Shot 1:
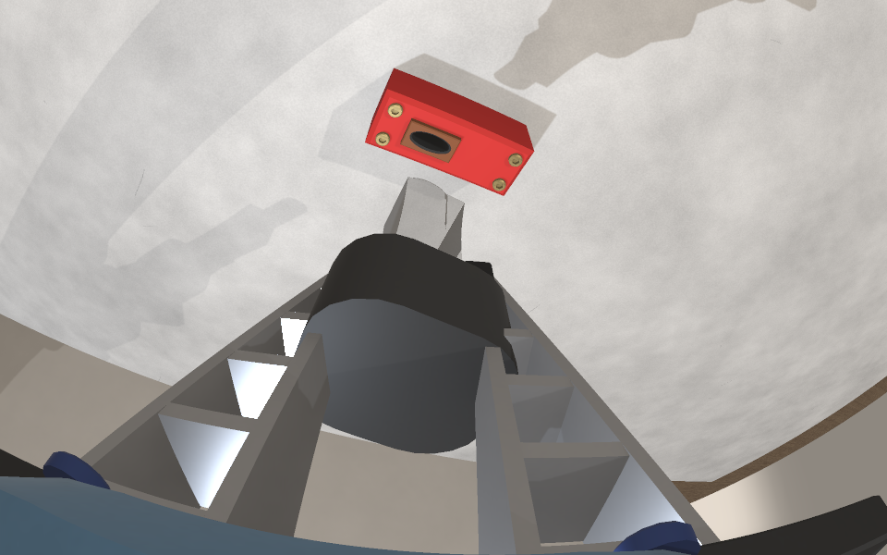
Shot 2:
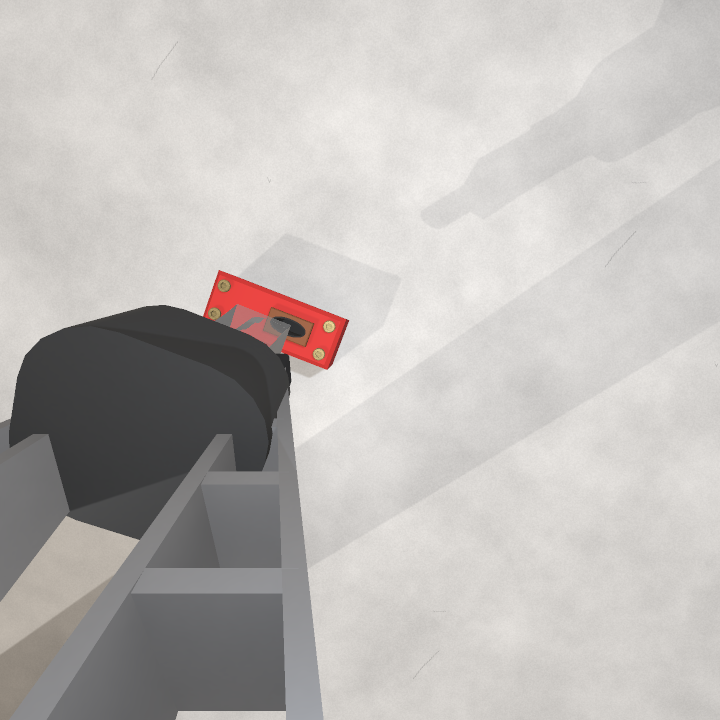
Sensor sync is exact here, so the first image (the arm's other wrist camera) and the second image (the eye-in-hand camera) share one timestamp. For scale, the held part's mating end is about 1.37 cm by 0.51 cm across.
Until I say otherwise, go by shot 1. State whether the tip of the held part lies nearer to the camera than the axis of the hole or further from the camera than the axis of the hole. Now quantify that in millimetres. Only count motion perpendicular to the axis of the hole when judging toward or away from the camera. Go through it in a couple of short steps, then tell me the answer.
Shot 1: tip at (427,188), hole at (430,142)
Shot 2: tip at (269,326), hole at (287,327)
Let g be the gap along the axis, d the offset away from shot 1's camera, and s the offset to the right in shot 1
s ≈ -0.1 mm
In shot 1 it looks 14.2 mm out along the axis: 0.49 g + 0.87 d = 14.2
In shot 2 it looks -0.1 mm across the axis (down is positive): -1.0 d - 0.01 s = -0.1
Solving: g = 28.8 mm, d = 0.1 mm
=> 0.1 mm further
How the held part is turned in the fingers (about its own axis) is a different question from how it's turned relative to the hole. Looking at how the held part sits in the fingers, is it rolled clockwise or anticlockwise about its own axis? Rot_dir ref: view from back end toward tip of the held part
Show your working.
Across its tip, its midline runs from (408,180) to (445,197)
Square in the fingers, that would run from (406,187) to (447,190)
So it's rolled about 23° clockwise
=> clockwise
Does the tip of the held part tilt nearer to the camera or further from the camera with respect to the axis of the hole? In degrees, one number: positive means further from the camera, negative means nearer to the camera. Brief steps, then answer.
If it were straight, the held part would be seen about 35° from end-on
It's seen about 23° from end-on
Its back end leans 35 - 23 = 12° nearer to the camera, so its tip points further from the camera
=> 12
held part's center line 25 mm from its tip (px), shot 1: (421,225)
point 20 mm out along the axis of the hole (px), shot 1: (428,172)
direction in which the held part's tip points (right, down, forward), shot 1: [0.02, -0.56, 0.83]
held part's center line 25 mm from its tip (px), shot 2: (249,345)
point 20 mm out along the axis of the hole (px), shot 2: (275,327)
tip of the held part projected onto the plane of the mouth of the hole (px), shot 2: (288,326)
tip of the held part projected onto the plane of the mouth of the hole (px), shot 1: (430,143)
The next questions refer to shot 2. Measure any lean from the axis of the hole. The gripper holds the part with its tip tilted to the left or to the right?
The tip is tilted to the left.
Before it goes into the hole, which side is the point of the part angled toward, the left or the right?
It's angled toward the left.
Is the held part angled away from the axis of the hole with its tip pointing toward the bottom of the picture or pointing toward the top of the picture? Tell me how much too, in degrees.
12 degrees up
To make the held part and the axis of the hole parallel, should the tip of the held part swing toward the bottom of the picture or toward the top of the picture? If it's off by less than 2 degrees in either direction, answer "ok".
down
